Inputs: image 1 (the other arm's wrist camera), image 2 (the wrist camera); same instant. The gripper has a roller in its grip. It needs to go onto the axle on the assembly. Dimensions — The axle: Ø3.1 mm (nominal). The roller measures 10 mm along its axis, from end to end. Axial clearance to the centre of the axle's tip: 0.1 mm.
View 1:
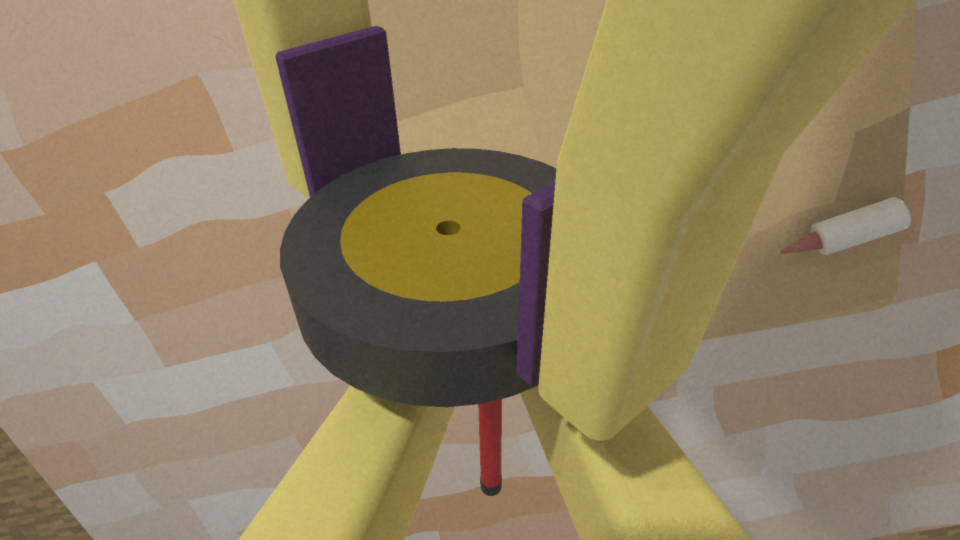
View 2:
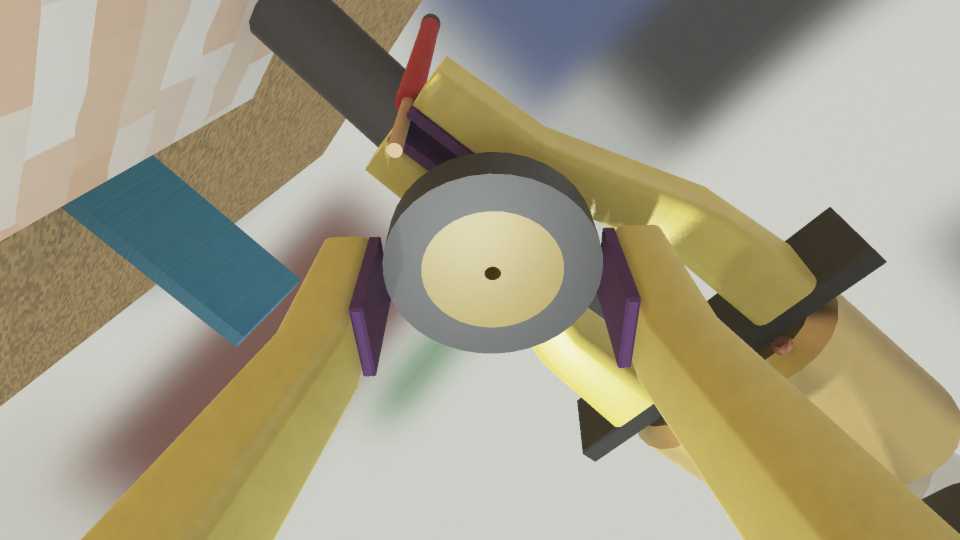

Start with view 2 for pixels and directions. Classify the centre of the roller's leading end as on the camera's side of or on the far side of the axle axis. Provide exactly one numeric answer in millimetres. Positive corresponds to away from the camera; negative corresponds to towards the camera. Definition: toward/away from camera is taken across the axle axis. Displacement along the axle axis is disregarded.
19.6
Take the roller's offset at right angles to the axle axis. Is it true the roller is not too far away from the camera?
No
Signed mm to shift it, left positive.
21.5 mm
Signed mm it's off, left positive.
-21.5 mm
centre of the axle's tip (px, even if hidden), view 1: [487, 181]
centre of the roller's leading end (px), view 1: [452, 284]
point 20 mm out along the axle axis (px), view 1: [485, 74]
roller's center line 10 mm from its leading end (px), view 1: [448, 229]
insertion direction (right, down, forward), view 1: [0.02, 0.77, 0.64]
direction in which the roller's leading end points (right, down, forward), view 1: [0.02, 0.77, 0.64]
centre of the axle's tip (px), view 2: [394, 150]
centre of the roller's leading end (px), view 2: [491, 245]
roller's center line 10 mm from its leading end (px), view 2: [492, 272]
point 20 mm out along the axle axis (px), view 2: [380, 199]
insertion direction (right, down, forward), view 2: [0.00, -0.57, 0.82]
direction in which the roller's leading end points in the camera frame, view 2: [0.00, -0.57, 0.82]
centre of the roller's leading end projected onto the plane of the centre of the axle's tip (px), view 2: [491, 245]
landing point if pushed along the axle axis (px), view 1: [452, 285]
